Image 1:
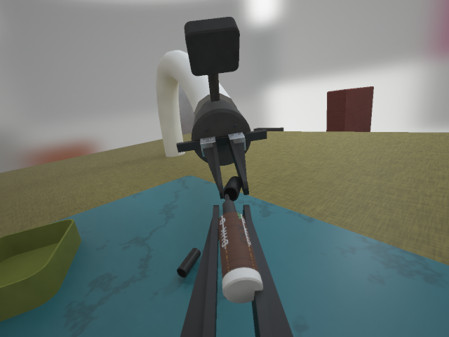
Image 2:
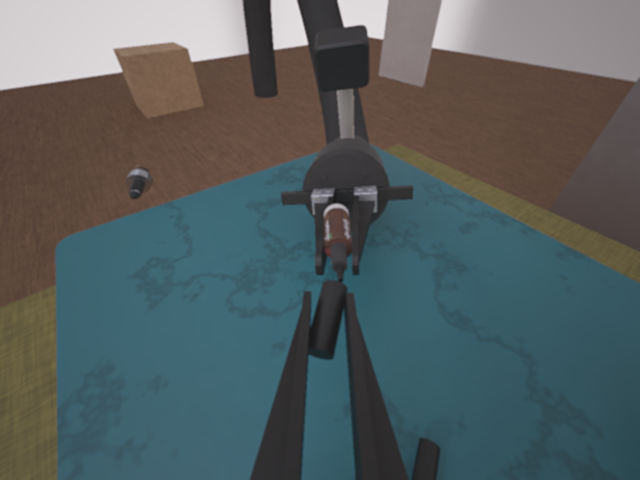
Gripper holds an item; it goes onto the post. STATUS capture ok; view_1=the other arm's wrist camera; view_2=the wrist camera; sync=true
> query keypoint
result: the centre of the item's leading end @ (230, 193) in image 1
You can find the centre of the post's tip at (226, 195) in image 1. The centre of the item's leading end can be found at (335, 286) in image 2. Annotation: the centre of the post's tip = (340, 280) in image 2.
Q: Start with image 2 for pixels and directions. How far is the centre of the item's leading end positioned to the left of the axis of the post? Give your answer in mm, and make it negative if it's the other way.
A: 3
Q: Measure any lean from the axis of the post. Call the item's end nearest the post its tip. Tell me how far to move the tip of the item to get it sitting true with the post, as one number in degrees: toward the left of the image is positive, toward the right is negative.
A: 14°
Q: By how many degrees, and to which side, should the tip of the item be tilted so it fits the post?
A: 14° to the left
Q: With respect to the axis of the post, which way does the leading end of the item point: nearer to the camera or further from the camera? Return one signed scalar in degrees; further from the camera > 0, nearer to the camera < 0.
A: -18
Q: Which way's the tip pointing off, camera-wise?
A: Toward the camera.
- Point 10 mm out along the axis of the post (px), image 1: (225, 187)
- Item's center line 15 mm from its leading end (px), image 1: (233, 187)
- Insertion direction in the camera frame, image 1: [0.08, 0.43, -0.90]
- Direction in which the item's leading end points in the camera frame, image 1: [-0.18, 0.15, -0.97]
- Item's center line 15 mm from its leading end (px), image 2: (327, 317)
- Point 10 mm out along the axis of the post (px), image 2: (341, 296)
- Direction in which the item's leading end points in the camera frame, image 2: [0.25, -0.75, 0.62]
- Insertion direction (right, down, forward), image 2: [0.02, -0.52, 0.85]
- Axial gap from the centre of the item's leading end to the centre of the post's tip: 3 mm
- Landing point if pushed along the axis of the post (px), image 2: (334, 282)
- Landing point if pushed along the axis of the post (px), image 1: (230, 196)
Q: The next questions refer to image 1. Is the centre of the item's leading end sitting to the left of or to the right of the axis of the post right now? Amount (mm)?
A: 3 mm right
